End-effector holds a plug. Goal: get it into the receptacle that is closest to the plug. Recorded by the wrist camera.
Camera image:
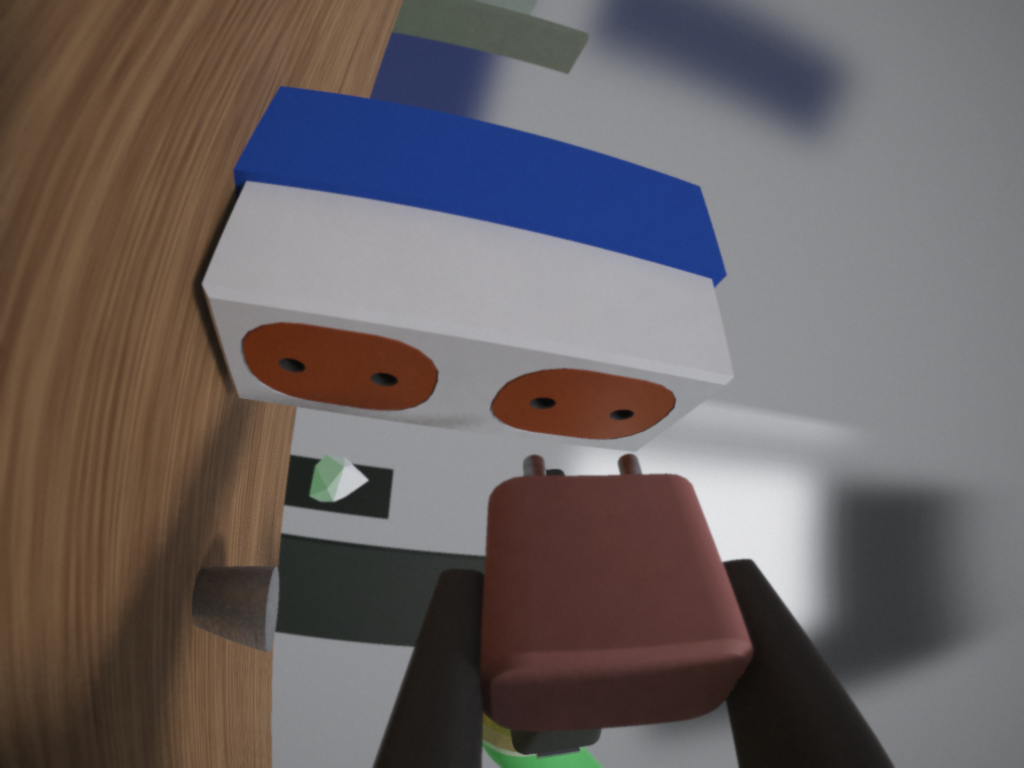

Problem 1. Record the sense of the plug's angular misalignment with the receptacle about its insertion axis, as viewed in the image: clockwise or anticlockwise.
anticlockwise
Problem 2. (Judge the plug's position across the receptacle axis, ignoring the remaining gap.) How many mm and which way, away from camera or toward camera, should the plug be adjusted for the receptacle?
5 mm away from the camera.
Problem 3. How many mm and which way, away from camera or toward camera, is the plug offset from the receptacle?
5 mm toward the camera.
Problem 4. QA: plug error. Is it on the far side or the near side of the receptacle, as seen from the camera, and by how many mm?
Near side, 5 mm
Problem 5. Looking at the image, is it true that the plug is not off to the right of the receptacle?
Yes
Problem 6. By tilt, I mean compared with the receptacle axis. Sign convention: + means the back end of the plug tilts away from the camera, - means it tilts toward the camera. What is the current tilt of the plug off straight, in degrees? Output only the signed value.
-31.5
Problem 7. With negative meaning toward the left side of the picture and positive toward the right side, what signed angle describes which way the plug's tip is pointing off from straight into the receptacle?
-4.6°
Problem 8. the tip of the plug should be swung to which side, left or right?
right
